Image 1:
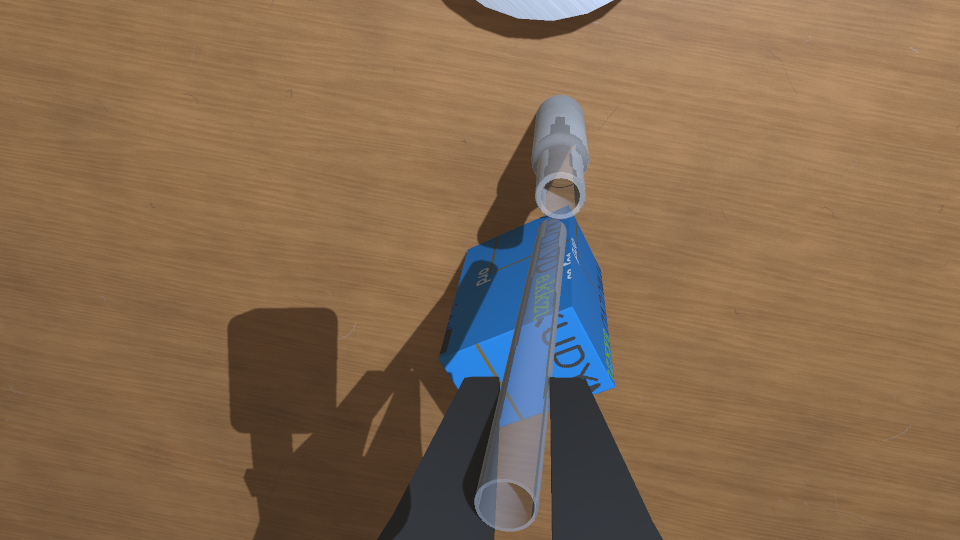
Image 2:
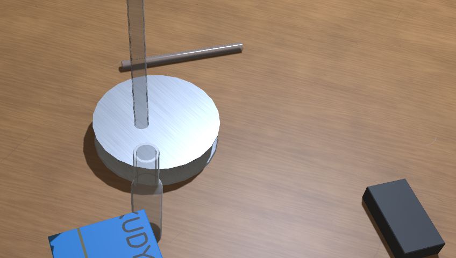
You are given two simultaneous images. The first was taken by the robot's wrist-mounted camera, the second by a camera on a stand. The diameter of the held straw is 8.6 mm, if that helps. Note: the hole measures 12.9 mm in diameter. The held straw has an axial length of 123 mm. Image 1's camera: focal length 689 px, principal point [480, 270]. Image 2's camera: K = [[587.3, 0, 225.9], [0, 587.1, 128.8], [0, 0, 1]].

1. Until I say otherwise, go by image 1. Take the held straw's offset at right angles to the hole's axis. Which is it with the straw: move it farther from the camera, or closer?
Move it closer to the camera, 0.8 mm.
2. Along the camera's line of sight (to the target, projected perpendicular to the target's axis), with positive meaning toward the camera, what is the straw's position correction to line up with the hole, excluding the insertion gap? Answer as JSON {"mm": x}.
{"mm": 0.8}
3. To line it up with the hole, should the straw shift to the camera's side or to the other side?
the camera's side
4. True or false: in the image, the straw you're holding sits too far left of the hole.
True
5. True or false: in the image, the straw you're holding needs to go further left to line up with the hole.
False
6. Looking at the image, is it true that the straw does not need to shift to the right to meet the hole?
No
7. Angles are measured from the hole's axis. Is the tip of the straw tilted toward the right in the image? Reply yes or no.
yes
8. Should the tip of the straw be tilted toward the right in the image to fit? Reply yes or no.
no
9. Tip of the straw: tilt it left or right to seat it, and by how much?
Left by 2°
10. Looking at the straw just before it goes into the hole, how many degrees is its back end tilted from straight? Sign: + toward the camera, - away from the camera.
+7°
